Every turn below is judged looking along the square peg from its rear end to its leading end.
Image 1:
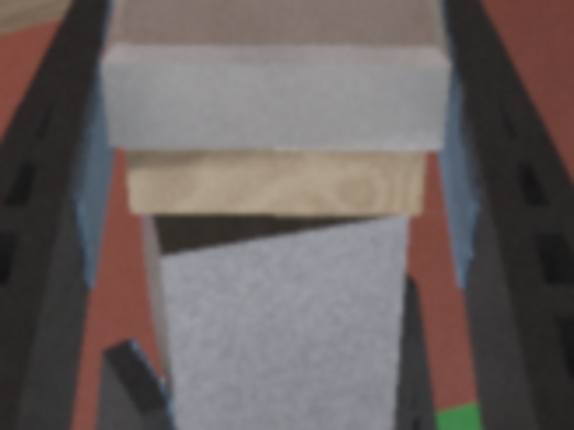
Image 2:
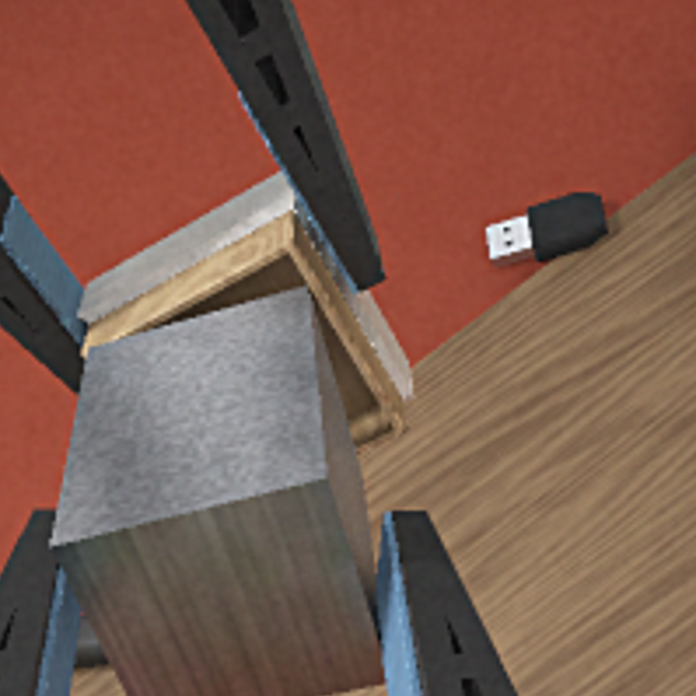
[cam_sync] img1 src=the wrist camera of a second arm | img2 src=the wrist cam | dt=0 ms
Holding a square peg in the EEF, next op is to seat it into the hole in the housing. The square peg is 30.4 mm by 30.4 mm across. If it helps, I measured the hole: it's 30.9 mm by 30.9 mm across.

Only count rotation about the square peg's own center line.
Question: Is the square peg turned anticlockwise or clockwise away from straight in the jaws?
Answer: Anticlockwise
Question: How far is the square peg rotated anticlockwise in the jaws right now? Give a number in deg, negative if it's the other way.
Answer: 17
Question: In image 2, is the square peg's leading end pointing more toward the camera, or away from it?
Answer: Away
